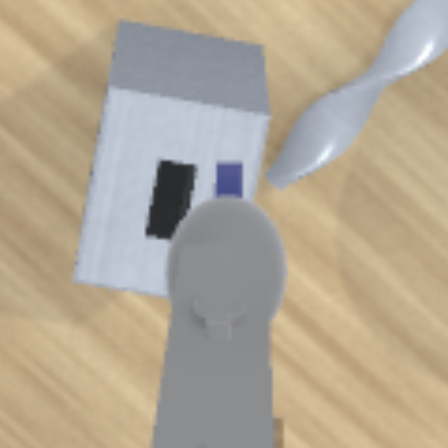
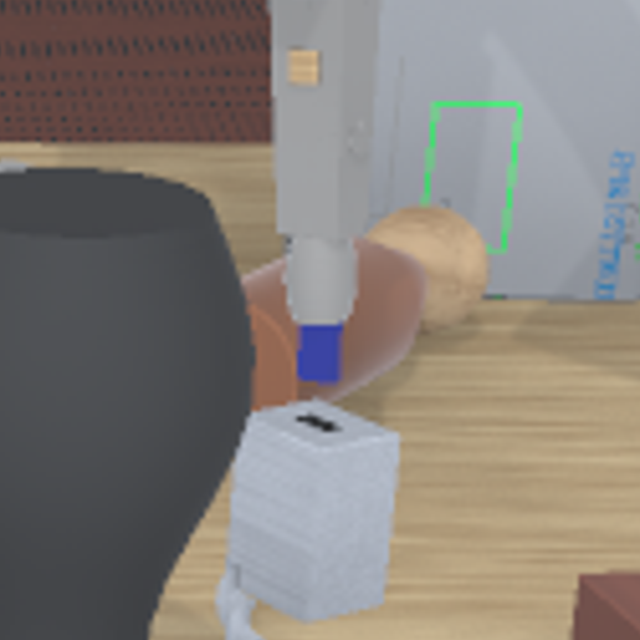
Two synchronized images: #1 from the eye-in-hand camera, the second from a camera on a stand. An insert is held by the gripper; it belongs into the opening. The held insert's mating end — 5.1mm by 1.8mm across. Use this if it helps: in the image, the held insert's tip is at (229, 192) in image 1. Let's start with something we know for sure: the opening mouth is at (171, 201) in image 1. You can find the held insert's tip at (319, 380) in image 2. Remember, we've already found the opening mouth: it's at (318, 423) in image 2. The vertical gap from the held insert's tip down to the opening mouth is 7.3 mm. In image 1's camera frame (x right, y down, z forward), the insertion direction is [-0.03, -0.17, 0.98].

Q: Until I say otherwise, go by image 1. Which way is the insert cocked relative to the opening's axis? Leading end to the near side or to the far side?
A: Near side
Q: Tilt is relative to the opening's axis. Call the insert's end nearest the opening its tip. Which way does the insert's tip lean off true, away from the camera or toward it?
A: Toward
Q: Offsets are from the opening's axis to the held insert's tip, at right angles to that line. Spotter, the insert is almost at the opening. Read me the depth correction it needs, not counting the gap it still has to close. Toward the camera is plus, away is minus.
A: -2.9 mm
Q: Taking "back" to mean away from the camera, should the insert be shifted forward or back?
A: back
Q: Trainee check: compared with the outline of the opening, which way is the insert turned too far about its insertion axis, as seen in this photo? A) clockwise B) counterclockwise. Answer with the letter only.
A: B
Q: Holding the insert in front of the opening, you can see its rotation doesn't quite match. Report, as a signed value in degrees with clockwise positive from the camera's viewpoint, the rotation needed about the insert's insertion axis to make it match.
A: +11 degrees
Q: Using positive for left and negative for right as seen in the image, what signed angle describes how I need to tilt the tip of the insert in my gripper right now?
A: 2°
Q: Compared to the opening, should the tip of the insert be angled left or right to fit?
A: Left.
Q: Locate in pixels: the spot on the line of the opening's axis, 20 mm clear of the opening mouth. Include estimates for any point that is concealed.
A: (167, 289)
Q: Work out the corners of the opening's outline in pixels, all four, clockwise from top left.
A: (161, 162), (194, 168), (180, 239), (148, 233)
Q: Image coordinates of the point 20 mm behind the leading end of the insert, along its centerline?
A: (223, 317)
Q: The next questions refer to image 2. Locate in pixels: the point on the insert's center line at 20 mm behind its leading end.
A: (321, 219)
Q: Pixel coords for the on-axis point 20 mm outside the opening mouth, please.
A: (333, 269)
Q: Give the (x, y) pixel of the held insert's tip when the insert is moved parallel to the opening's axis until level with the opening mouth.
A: (314, 436)
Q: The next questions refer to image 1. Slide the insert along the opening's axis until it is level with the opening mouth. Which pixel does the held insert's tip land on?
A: (228, 164)
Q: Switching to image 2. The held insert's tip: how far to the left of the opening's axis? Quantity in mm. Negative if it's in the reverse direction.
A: +0.4
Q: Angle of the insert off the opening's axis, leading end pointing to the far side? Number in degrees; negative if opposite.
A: -6
